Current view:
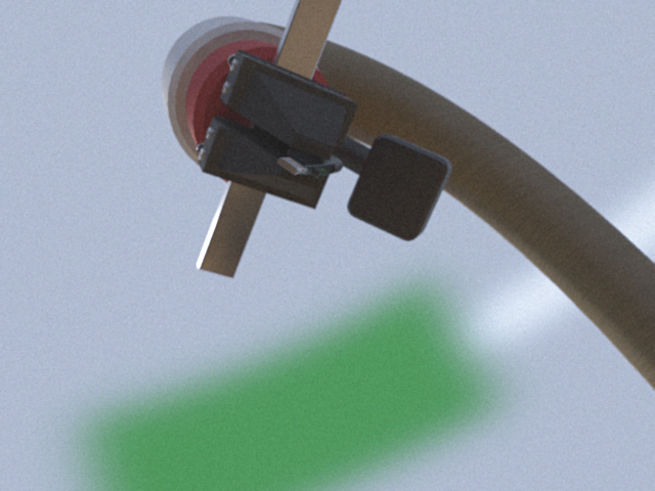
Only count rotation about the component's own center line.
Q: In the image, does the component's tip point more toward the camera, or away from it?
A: toward
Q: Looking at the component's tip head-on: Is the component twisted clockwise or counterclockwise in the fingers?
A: clockwise
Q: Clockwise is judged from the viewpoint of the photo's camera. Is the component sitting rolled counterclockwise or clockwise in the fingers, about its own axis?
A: clockwise
